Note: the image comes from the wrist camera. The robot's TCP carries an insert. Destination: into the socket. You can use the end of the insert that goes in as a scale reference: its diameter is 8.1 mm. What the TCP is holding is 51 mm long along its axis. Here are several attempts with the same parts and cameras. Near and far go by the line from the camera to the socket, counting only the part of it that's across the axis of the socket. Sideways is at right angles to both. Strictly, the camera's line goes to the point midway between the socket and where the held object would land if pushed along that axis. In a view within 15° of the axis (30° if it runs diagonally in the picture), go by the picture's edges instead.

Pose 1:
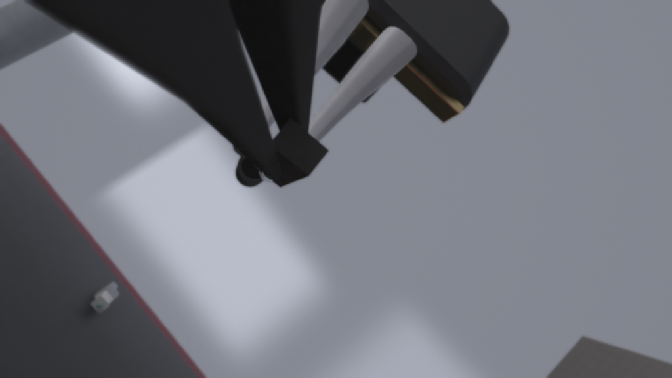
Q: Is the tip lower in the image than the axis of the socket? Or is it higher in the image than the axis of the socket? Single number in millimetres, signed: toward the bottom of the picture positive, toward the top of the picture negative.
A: 3
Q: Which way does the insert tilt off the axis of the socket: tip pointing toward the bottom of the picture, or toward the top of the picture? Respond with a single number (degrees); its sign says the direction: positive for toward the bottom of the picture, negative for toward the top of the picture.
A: 0.0
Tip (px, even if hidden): [271, 170]
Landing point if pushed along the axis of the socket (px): [267, 174]

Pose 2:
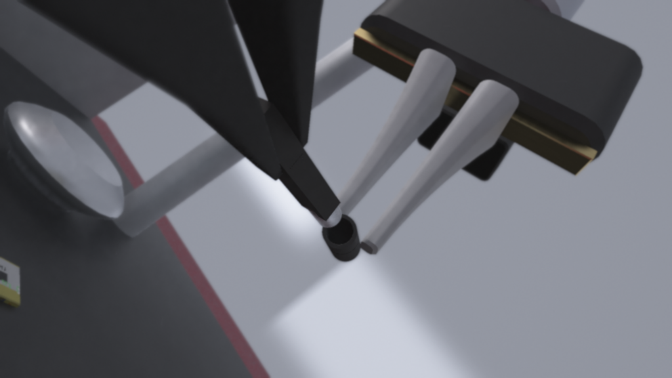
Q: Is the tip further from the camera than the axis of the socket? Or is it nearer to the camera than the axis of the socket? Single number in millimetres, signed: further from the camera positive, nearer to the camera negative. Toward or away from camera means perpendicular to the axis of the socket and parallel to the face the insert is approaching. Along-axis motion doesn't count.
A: 3
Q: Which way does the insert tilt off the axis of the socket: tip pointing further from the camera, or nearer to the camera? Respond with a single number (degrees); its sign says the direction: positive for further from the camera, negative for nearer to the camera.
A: -16.0
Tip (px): [329, 216]
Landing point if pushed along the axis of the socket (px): [333, 225]

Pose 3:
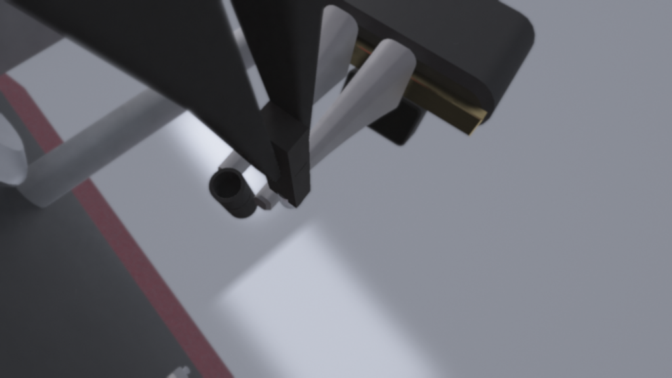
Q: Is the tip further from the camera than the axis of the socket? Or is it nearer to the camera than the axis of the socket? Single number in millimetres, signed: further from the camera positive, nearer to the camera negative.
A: -15
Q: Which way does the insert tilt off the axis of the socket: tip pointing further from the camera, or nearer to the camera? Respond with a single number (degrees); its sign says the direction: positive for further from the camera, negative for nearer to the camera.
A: -0.6
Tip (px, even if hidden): [291, 197]
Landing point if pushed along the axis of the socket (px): [291, 197]

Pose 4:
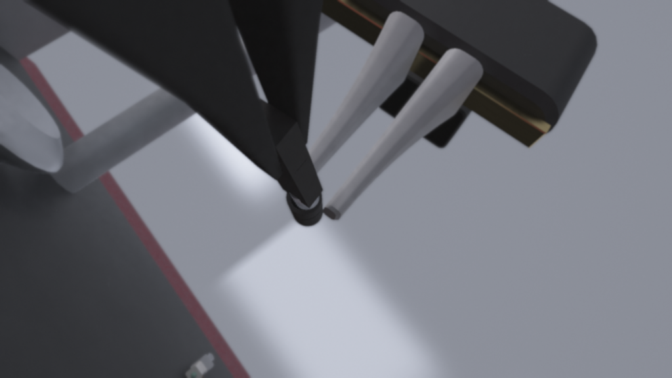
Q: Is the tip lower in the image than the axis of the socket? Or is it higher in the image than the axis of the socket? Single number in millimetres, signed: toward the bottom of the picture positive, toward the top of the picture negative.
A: 1
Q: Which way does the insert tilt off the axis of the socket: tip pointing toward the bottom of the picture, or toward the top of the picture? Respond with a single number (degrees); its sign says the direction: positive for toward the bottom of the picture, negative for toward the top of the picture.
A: 5.0
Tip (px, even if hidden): [307, 197]
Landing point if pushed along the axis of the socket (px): [307, 199]

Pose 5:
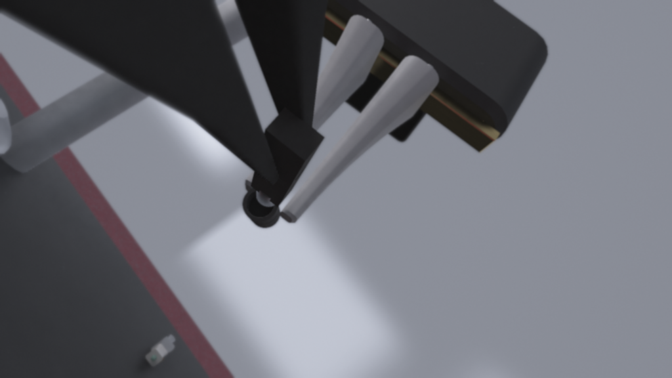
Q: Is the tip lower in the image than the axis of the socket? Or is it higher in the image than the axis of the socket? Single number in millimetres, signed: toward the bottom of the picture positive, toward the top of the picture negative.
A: -2
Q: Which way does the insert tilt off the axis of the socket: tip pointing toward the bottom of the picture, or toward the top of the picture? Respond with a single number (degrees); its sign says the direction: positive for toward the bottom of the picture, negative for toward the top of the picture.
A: 4.8
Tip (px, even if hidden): [268, 194]
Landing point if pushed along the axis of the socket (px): [269, 198]

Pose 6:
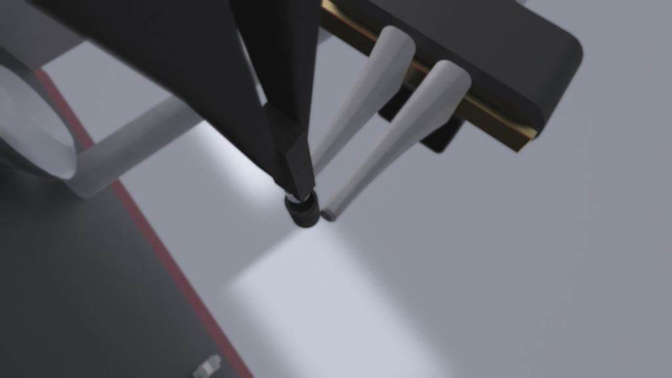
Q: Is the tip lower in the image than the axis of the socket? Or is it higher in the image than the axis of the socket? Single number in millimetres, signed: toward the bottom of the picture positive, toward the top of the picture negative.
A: 0
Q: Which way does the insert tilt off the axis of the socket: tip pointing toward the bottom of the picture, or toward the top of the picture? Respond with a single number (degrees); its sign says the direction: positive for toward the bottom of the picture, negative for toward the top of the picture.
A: 0.0
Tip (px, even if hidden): [297, 191]
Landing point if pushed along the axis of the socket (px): [301, 200]

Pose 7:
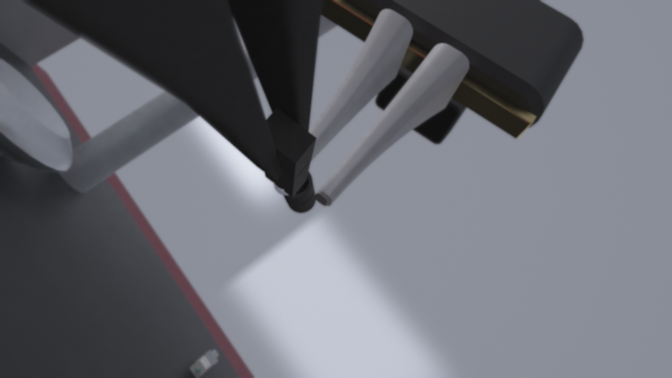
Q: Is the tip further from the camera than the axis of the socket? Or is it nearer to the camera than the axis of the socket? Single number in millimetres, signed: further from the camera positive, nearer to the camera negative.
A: -2
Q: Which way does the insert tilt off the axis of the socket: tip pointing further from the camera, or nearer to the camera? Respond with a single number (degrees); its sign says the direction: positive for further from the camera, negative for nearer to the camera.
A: 6.8
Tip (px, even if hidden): [285, 183]
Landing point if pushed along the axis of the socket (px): [288, 190]

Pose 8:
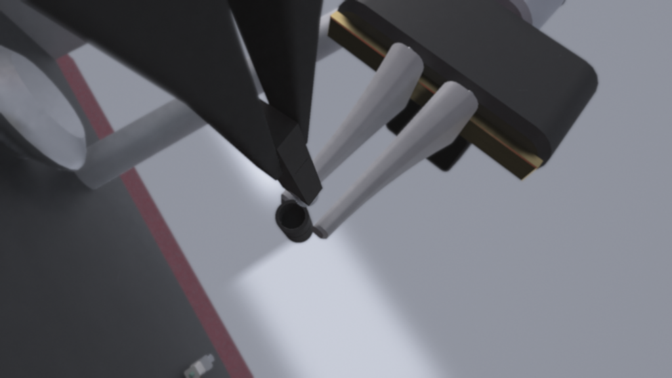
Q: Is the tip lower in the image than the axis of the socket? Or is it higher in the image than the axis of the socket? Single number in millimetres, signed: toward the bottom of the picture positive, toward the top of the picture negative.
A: -4
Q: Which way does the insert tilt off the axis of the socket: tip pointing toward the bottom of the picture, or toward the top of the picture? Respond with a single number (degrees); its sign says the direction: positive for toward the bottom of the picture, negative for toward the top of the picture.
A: 2.4
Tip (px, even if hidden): [306, 195]
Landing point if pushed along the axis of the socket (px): [309, 203]
